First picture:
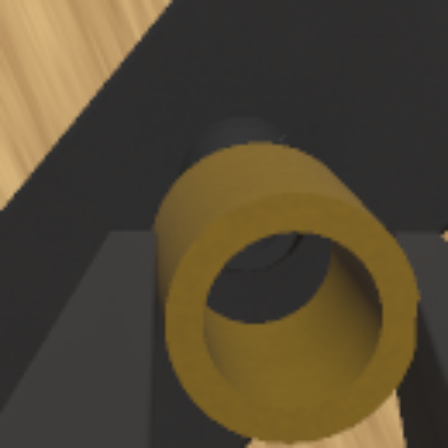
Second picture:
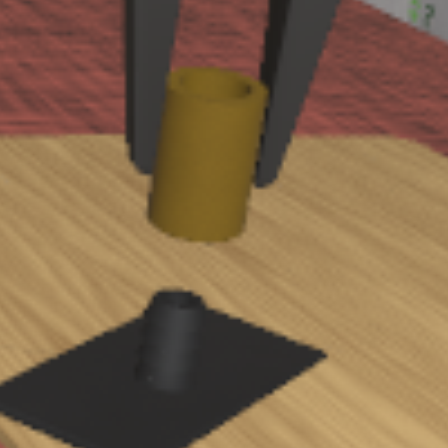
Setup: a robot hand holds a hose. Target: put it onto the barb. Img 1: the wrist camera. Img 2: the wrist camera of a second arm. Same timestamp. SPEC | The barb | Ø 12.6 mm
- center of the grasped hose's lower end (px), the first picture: x=256, y=250
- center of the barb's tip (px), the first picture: x=247, y=222
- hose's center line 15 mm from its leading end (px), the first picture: x=275, y=286
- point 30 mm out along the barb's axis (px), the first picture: x=260, y=328
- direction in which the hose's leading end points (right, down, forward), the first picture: [-0.03, -0.31, 0.95]
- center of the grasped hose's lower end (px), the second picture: x=195, y=221
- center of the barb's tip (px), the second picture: x=179, y=298
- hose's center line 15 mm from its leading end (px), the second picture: x=206, y=147
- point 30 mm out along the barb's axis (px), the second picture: x=206, y=149
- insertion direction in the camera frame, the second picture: [-0.16, 0.86, 0.49]
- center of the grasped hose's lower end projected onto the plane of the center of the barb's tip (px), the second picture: x=180, y=303
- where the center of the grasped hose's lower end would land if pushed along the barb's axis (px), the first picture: x=249, y=198
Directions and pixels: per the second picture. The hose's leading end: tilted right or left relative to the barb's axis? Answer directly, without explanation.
right
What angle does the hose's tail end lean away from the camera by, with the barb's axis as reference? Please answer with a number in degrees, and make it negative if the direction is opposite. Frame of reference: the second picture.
-6.9
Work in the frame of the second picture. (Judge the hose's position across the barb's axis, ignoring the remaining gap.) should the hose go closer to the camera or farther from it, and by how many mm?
farther from the camera, 2.3 mm
